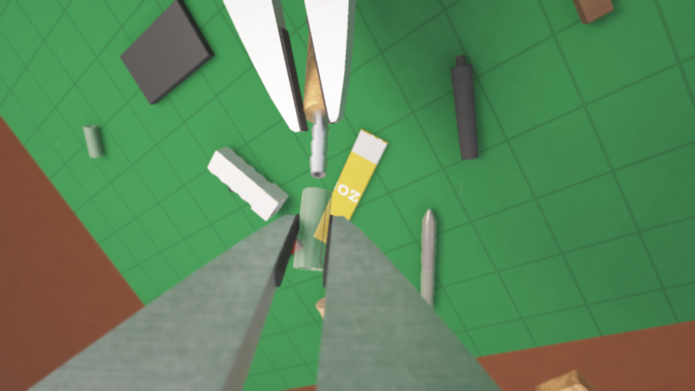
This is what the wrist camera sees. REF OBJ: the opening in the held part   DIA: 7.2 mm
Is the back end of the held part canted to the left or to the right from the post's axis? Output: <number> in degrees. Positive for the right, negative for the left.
-3.7
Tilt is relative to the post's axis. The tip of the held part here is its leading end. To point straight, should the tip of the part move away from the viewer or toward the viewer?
away
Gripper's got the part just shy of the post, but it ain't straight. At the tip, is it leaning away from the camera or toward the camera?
Toward
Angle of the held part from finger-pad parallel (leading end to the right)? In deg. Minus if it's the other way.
+4.4
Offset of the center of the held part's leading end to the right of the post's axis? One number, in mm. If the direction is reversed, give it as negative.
0.0
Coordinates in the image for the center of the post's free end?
[318, 174]
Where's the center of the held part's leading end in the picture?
[317, 191]
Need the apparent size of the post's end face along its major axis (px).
15
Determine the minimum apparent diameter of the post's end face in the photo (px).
7
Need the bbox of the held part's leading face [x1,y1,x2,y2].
[303, 186, 332, 196]
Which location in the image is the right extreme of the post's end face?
[325, 175]
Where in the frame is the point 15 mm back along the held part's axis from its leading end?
[312, 234]
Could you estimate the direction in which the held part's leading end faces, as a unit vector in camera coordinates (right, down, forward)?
[0.09, -0.95, 0.30]
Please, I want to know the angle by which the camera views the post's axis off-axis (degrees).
61.7
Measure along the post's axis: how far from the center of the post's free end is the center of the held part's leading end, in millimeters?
6.7 mm
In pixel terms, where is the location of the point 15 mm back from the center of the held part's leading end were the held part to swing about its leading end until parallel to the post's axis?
[315, 232]
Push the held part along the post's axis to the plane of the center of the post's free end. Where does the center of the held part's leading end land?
[318, 174]
